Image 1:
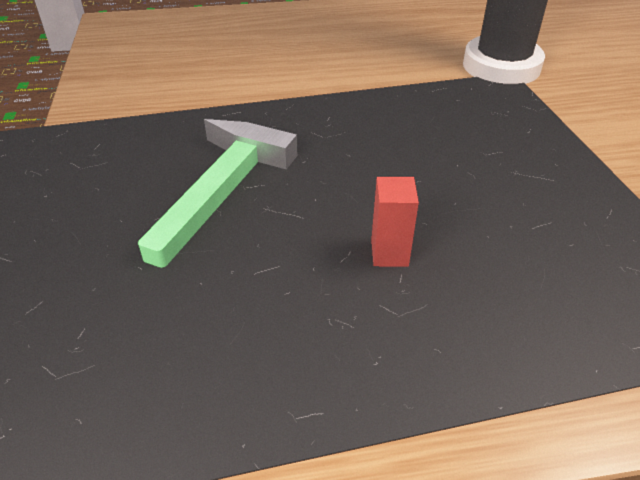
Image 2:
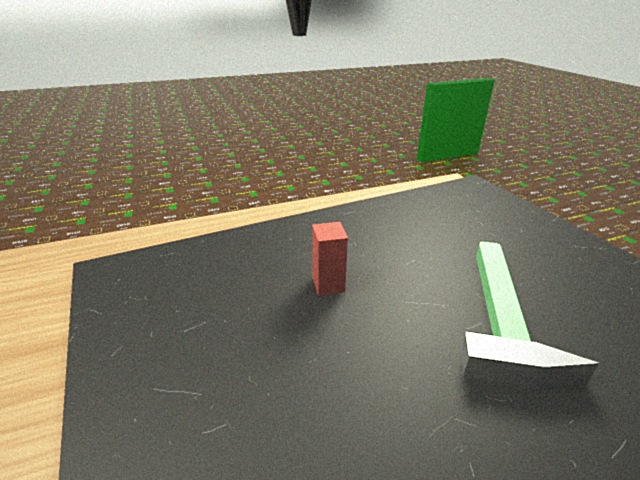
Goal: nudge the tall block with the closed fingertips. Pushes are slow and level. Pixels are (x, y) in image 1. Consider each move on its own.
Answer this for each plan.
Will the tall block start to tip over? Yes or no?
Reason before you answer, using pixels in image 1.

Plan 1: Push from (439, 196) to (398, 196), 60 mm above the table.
Center of mass: (393, 222)
The push is 60 mm up, and the edge of the base is 14 mm past the center of mass.
Tipping takes table friction over about 0.2, and most tables have more.
Answer: Yes

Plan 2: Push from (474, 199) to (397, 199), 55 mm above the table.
Center of mass: (393, 222)
The push is 55 mm up, and the edge of the base is 14 mm past the center of mass.
Tipping takes table friction over about 0.3, and most tables have more.
Answer: Yes
